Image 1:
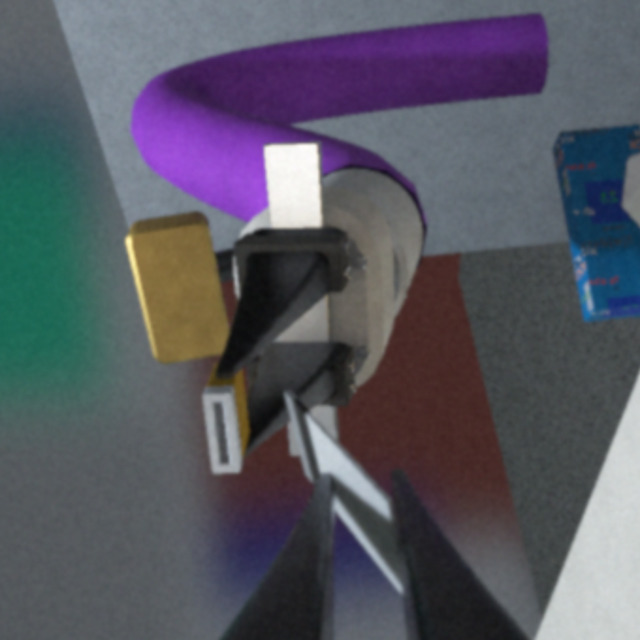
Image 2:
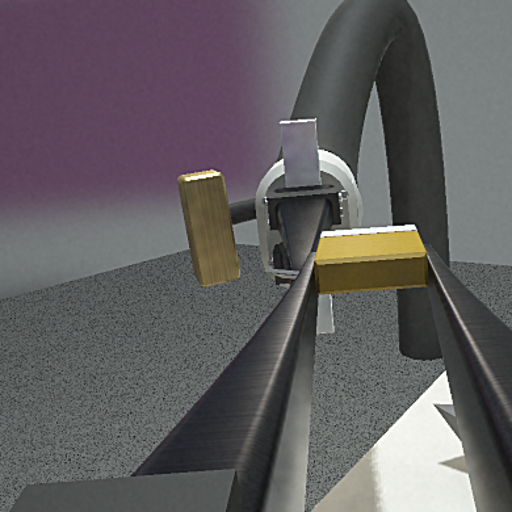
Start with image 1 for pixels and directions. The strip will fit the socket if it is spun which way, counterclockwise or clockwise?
clockwise

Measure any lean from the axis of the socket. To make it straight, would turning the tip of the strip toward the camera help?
Yes

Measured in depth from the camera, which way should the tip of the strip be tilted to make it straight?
Toward the camera

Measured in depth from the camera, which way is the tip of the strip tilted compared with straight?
Away from the camera

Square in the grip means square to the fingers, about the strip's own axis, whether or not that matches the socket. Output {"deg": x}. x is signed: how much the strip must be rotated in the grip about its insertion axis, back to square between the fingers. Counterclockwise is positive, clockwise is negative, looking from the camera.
{"deg": -9}

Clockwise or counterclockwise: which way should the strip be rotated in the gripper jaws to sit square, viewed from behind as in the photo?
Clockwise

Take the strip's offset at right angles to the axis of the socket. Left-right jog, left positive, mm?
14.6 mm

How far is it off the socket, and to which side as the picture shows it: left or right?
14.6 mm to the right

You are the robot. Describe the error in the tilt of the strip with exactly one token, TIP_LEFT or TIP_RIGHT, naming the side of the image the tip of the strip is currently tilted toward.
TIP_LEFT

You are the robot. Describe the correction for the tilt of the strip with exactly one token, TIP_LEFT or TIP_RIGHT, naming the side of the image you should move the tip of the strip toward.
TIP_RIGHT

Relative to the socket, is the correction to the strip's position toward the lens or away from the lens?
Away from the lens

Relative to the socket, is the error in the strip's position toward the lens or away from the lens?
Toward the lens

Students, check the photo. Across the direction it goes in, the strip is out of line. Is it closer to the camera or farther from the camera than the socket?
Closer
